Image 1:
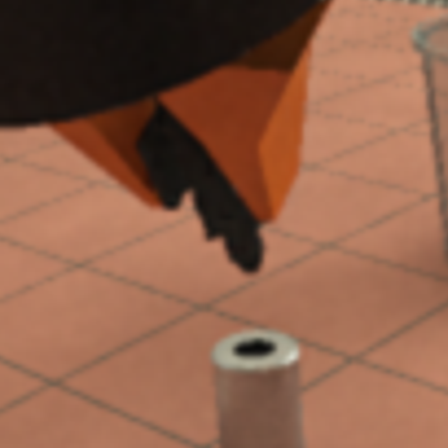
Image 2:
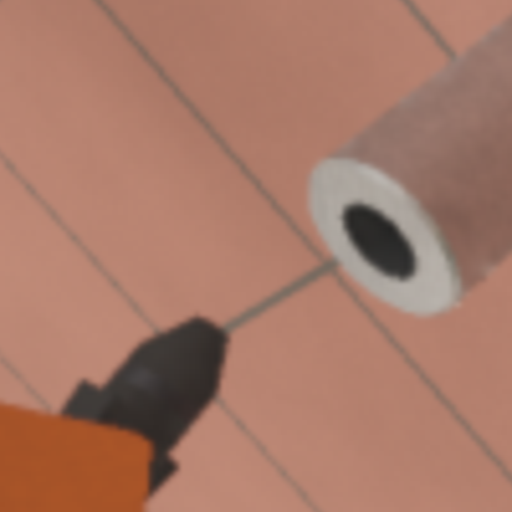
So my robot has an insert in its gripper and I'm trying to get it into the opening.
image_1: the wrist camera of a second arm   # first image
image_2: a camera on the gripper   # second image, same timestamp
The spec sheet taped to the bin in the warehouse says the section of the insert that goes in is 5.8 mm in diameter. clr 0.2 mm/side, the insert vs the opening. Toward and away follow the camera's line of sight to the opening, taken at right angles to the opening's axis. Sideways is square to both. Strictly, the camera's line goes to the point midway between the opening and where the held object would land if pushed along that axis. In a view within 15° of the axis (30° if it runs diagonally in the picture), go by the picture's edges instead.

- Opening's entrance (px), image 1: x=254, y=348
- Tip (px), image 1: x=253, y=270
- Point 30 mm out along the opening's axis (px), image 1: x=241, y=160
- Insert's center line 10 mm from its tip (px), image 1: x=232, y=212
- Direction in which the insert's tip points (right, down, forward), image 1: [0.24, 0.80, 0.55]
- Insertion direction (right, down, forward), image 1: [0.01, 0.87, 0.49]
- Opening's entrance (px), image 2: x=379, y=241
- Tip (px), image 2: x=212, y=328
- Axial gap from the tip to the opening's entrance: 11.6 mm
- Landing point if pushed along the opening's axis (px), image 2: x=344, y=219
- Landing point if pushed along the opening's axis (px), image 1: x=258, y=339

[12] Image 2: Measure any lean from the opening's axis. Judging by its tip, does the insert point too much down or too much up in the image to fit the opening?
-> up

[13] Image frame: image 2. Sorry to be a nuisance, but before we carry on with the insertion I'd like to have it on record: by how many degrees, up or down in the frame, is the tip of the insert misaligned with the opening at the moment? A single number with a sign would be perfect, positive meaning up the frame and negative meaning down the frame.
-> +12°

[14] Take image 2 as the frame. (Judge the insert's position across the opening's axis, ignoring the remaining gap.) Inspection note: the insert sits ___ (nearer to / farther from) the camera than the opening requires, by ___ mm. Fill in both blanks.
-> Farther from, 1.5 mm

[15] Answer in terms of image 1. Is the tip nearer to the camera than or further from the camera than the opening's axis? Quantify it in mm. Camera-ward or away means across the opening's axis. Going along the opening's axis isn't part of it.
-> 3.0 mm further

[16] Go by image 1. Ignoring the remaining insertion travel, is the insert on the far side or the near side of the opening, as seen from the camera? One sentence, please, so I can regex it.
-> It is on the far side.
